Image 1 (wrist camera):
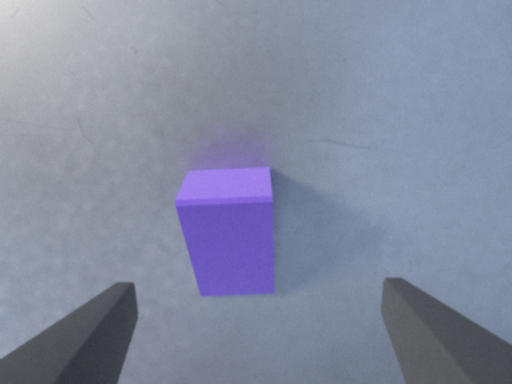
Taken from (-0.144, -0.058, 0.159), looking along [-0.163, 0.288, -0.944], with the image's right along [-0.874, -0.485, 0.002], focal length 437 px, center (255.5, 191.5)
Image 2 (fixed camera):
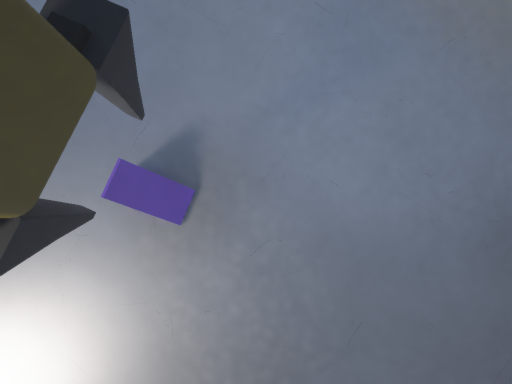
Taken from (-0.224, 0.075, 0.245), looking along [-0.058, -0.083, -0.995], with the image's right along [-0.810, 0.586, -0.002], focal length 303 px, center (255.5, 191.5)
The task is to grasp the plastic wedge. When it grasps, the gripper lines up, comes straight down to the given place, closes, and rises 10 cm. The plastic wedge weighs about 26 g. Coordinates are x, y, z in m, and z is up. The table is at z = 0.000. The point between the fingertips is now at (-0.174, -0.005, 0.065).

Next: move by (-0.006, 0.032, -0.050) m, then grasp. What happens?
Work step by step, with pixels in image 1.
Open fingertips: (150, 294) and (311, 291)
Their height above the table: 0.015 m
Way in: clear.
Between the pads: nothing. They close 0.004 m short of it.
Answer: The fingers miss it, and close on air.

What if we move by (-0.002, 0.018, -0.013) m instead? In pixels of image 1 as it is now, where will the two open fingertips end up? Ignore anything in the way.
(130, 323) and (341, 320)

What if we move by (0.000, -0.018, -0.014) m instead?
(178, 217) and (406, 213)

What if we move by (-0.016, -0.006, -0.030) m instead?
(216, 251) and (410, 248)

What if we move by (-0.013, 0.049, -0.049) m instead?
(147, 337) and (303, 334)
